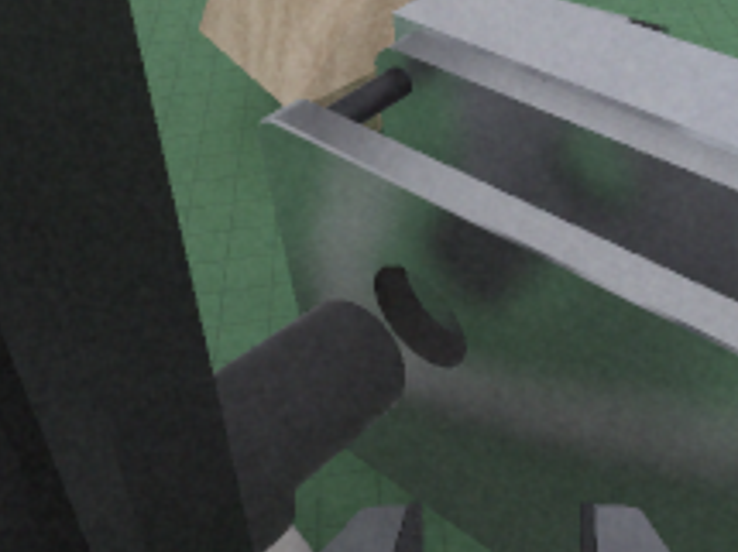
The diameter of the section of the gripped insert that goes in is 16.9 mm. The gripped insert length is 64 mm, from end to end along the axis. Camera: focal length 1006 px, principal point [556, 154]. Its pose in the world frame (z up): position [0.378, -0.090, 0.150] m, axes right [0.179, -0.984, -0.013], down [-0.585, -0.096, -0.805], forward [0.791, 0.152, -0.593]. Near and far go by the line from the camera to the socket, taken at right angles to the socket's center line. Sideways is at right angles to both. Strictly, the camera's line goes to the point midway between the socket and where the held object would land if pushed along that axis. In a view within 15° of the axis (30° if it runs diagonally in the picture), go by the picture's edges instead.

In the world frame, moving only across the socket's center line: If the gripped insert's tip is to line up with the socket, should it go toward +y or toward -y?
-y
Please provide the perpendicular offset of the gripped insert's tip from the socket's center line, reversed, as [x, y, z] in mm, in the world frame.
[-0.8, -1.5, -0.3]
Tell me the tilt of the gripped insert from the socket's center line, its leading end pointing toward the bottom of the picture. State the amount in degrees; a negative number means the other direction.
3
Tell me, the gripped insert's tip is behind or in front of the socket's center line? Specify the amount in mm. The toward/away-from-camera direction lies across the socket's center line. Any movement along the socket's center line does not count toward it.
behind, 1 mm
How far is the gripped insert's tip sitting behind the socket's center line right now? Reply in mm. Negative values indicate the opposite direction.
1
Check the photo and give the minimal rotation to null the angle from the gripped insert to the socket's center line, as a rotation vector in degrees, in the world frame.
[-5, -10, -6]
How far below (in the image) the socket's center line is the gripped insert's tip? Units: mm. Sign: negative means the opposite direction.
-2
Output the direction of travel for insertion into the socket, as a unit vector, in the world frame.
[0.89, -0.45, 0.00]
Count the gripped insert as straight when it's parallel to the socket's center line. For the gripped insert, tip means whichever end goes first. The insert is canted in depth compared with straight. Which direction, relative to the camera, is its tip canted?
Away from the camera
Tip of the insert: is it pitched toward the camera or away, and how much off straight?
Away, 13°
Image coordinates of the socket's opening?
[418, 317]
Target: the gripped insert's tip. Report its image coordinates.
[357, 354]
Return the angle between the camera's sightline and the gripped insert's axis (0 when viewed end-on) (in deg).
53 deg
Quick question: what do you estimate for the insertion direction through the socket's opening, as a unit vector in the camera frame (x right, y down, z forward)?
[0.60, -0.48, 0.64]
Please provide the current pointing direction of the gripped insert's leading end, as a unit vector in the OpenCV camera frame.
[0.51, -0.34, 0.79]
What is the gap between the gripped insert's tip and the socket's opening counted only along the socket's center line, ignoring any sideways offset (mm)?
10 mm
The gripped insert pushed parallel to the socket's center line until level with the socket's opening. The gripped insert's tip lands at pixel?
[409, 310]
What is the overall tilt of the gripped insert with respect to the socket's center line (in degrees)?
13 deg
